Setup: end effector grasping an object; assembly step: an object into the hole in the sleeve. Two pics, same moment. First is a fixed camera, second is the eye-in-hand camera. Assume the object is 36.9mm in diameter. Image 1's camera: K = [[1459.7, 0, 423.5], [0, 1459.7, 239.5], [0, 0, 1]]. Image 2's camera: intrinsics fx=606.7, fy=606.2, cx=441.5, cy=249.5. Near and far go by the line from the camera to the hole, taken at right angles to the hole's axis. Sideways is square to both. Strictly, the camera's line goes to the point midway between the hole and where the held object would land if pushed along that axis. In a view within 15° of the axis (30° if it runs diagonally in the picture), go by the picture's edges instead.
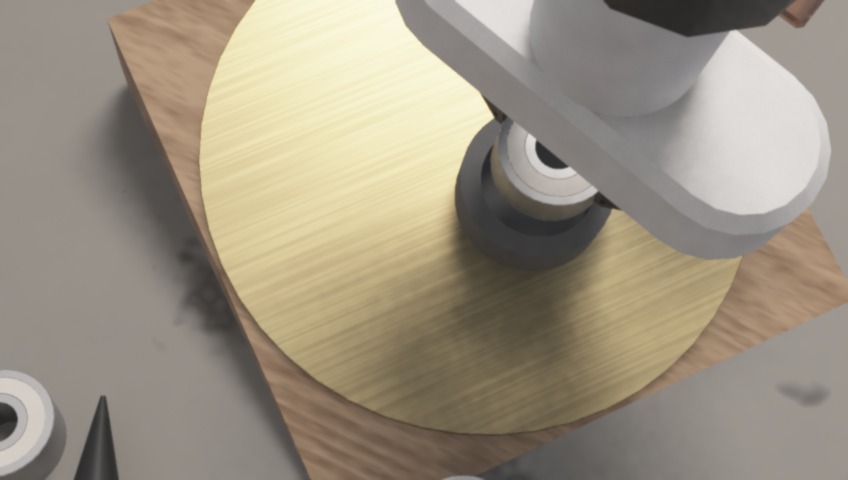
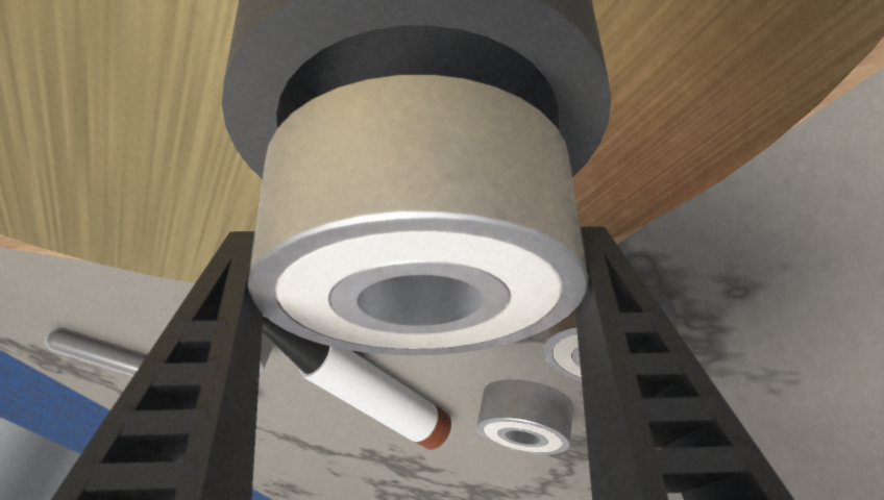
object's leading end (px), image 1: (548,164)
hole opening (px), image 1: (538,180)
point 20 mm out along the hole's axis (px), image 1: (549,160)
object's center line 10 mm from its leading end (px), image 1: (554,154)
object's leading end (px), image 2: (418,183)
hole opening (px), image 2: (419,135)
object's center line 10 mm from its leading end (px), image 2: (419,254)
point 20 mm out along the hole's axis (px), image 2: (421,267)
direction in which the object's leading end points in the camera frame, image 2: [-0.03, -0.88, 0.48]
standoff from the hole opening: 10 mm
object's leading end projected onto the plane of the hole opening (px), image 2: (418,122)
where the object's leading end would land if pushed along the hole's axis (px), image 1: (543,174)

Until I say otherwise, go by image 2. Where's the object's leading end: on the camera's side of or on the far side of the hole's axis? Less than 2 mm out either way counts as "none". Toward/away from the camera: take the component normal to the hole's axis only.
camera's side

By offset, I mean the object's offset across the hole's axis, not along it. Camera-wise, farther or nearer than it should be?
Nearer
